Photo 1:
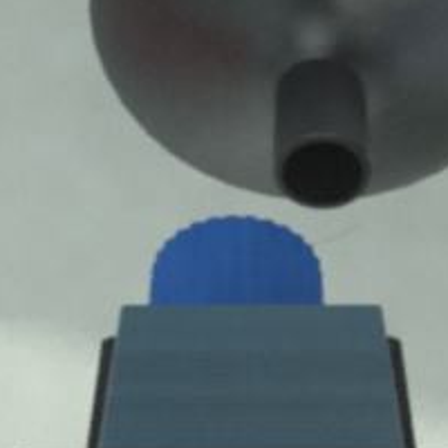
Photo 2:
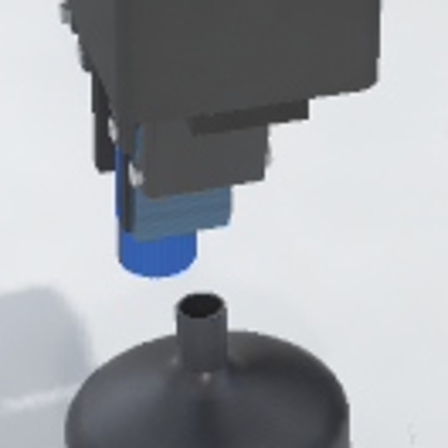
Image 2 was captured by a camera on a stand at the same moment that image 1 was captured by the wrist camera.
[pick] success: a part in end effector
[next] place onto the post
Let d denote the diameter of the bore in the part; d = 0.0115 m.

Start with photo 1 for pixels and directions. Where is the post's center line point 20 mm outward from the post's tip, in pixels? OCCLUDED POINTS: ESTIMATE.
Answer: (327, 337)
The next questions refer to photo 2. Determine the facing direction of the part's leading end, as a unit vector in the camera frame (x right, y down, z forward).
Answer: [-0.08, 0.85, 0.52]
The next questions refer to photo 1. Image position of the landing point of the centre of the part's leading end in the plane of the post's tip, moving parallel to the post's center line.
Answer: (244, 169)
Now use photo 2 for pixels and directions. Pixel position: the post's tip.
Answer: (200, 306)
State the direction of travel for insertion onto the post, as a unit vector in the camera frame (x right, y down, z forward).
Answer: [-0.02, 0.87, 0.50]
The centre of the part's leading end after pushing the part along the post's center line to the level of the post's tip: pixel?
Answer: (160, 313)
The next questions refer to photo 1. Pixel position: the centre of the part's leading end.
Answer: (236, 275)
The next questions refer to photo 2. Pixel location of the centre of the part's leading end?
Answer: (156, 254)
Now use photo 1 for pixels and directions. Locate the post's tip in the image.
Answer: (322, 173)
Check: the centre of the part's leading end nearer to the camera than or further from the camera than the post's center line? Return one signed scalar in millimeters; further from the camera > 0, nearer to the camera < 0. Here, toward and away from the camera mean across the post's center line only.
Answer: -0.2
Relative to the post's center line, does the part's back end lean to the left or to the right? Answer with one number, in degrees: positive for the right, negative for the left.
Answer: 2
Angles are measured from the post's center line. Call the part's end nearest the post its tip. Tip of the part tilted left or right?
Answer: Left
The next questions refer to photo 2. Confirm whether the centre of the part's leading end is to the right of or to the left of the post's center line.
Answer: left
